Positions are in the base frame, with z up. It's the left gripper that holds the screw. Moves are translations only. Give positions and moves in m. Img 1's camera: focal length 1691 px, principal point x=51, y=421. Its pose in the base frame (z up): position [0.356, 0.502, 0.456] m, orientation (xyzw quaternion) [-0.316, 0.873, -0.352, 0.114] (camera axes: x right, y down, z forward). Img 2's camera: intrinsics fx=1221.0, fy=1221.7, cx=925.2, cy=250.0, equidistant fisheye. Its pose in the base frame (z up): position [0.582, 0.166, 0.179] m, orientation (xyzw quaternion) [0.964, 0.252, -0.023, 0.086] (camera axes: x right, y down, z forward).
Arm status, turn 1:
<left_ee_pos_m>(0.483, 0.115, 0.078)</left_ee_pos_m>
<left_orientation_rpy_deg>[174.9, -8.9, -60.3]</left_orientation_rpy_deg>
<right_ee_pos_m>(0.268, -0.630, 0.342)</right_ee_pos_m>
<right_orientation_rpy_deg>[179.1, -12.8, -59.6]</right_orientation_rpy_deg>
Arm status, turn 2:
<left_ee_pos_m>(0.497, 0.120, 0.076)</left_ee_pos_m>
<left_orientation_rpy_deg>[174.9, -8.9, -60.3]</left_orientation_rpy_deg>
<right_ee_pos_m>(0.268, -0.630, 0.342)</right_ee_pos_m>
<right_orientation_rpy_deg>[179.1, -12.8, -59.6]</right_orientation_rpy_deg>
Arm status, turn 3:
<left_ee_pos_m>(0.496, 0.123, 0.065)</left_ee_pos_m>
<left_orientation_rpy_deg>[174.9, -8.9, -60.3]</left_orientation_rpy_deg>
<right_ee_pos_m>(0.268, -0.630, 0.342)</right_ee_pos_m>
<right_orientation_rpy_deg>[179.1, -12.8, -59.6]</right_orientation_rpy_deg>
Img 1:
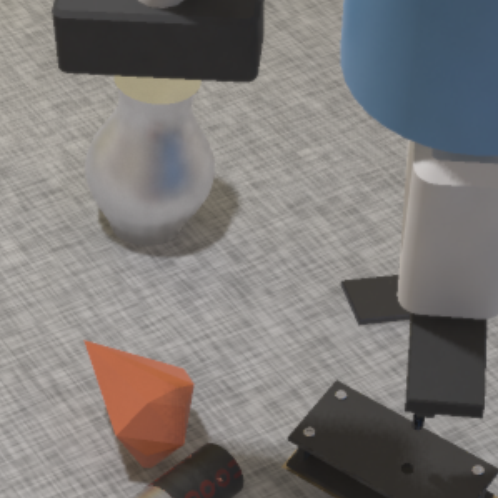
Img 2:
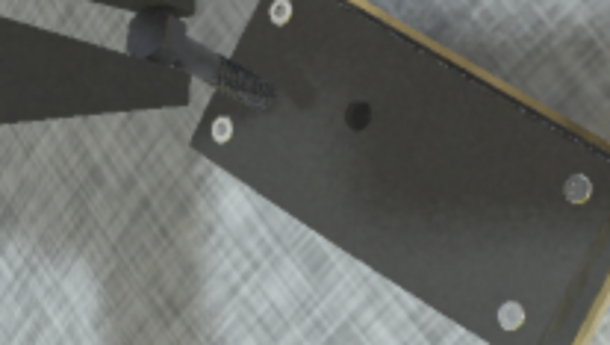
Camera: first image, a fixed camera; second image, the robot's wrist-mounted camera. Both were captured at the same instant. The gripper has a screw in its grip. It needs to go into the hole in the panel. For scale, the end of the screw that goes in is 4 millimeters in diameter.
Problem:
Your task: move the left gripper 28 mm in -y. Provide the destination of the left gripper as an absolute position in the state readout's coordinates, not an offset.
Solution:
(0.496, 0.095, 0.065)
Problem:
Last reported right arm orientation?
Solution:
[179.1, -12.8, -59.6]
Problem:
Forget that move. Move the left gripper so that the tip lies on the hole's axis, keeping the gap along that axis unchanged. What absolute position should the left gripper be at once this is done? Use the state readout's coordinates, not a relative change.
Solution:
(0.497, 0.124, 0.065)
